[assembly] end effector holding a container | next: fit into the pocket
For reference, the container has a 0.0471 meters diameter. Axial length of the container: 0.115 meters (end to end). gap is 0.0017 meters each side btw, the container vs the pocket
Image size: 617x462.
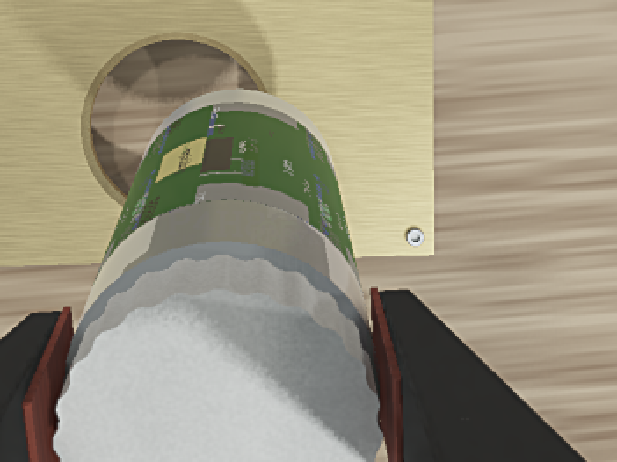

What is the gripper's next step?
Tilt the container's tail end 7 deg up in the image, pivoting on its leading end. Move the container 18.3 mm left and 7.2 mm up in the image. Then push it straight in.
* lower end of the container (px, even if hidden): (238, 181)
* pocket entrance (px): (178, 129)
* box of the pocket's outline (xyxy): [88, 40, 267, 216]
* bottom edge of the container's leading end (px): (239, 263)
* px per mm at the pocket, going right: 3.6
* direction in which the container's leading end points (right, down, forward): [-0.06, -0.24, 0.97]
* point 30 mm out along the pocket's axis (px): (166, 145)
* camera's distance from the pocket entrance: 29.5 cm
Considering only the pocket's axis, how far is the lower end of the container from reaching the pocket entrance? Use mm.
Can't tell exactly when looking along the axis: about 30 to 60 mm. A look from the side would help.
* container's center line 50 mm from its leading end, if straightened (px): (227, 228)
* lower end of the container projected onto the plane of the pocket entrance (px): (244, 154)
